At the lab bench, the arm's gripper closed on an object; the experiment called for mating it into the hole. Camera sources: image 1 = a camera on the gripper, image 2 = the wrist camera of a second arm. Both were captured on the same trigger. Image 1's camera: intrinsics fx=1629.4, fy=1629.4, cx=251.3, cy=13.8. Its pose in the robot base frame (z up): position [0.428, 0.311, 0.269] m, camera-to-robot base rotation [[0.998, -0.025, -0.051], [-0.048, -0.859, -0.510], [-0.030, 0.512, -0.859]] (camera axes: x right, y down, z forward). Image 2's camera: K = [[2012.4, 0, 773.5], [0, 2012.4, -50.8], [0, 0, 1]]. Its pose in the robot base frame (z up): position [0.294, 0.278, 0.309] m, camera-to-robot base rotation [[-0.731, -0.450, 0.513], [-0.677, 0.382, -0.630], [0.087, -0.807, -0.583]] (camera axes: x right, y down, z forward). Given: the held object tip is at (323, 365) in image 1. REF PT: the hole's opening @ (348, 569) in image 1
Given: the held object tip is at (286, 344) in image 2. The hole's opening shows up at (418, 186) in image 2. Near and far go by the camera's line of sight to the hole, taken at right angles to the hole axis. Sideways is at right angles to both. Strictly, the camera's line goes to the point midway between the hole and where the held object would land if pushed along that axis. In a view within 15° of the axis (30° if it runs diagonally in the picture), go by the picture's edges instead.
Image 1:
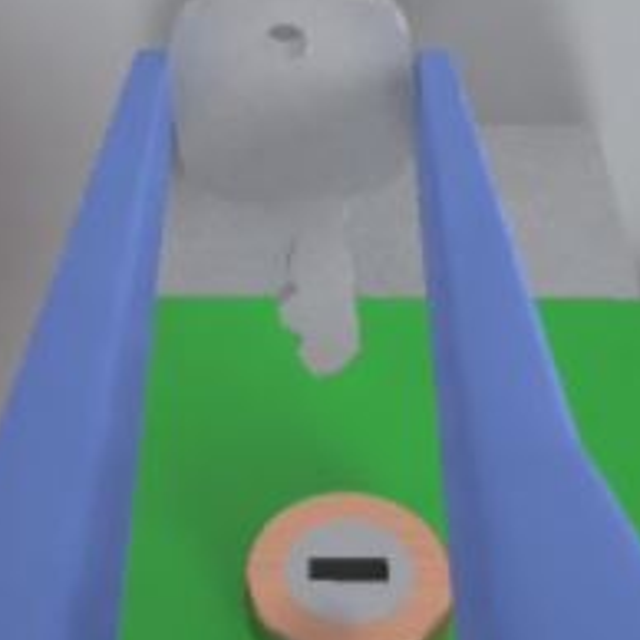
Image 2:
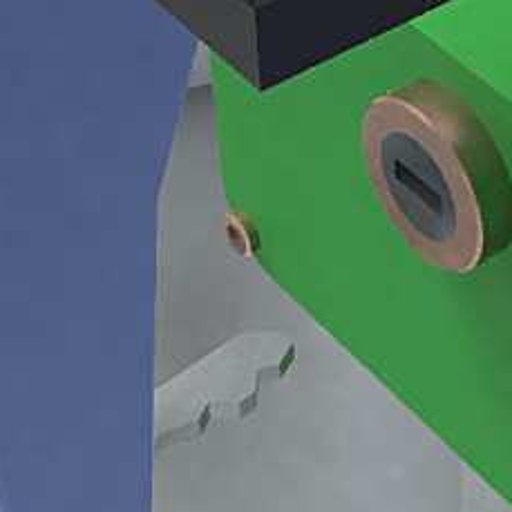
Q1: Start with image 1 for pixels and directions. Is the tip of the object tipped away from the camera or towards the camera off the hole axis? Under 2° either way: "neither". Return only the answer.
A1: neither

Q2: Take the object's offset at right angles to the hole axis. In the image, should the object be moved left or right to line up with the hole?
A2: Right

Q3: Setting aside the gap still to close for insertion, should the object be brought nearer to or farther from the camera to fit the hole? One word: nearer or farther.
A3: nearer

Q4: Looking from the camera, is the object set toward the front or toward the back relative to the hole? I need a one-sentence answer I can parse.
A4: It is set toward the back.

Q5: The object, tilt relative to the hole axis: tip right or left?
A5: right

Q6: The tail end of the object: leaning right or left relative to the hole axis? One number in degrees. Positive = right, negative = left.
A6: -5.3

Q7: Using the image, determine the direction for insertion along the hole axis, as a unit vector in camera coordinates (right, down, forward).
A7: [0.02, 0.86, 0.51]

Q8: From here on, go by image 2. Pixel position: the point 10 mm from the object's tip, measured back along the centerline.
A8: (212, 395)

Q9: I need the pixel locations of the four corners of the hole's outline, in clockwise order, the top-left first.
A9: (395, 157), (441, 196), (441, 217), (395, 177)

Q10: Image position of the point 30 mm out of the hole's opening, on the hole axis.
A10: (185, 313)

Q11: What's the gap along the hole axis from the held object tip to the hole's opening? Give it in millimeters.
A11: 20 mm

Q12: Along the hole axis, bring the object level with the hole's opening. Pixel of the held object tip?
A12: (433, 259)

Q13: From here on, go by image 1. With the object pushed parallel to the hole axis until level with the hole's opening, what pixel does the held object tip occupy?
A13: (322, 500)

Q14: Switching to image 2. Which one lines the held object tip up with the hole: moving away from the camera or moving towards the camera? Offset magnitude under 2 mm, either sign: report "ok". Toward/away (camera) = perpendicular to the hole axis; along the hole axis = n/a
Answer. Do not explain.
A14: towards

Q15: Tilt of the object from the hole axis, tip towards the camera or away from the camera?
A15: away

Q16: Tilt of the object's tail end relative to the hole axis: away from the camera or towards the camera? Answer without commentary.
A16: towards
